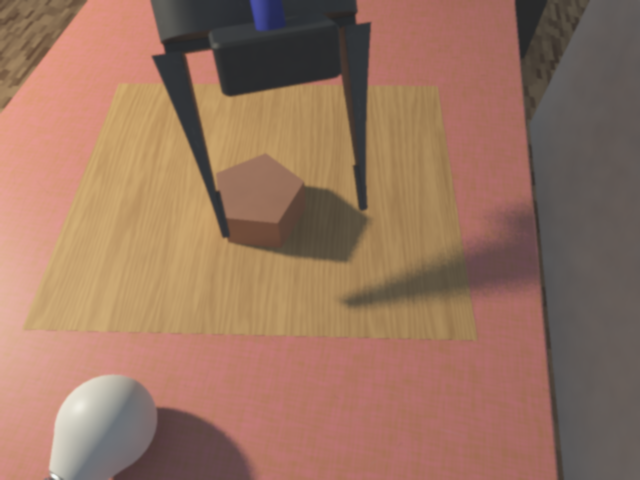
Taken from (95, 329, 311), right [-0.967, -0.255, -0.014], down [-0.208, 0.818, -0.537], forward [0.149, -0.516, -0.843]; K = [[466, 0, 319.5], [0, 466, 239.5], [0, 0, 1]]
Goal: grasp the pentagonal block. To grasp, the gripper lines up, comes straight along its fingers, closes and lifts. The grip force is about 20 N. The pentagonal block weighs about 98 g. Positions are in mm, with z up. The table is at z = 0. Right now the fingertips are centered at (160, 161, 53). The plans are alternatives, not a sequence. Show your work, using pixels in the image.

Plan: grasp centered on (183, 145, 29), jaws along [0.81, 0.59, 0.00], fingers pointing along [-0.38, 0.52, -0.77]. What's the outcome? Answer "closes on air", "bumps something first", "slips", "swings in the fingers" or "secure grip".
Open fingertips: (215, 235) and (329, 199)
Their height above the table: 29 mm
Way in: clear.
The fingers overlap it by 10 mm from their tips.
They meet a corner or a slope.
That's too steep for friction to hold.
Answer: slips

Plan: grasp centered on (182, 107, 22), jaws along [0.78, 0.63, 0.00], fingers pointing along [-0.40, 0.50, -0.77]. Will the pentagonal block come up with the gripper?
Open fingertips: (237, 203) and (340, 167)
Their height above the table: 22 mm
Way in: a finger hits the pentagonal block at (226, 182).
Answer: No

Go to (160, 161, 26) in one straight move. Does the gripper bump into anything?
Path of the gripper's tip: (295, 222) to (298, 244)
Height above the table: 53 mm to 26 mm
Nothing is in the way.
Answer: No

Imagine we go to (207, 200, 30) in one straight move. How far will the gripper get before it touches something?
Path of the gripper's tip: (295, 222) to (216, 273)
Height above the table: 53 mm to 30 mm
Nothing is in the way.
Answer: All the way

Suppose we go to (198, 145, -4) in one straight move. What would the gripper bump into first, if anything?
Path of the gripper's tip: (295, 222) to (260, 237)
Height above the table: 53 mm to -4 mm
After 63 mm, a finger hits the table at (206, 246).
Answer: The table
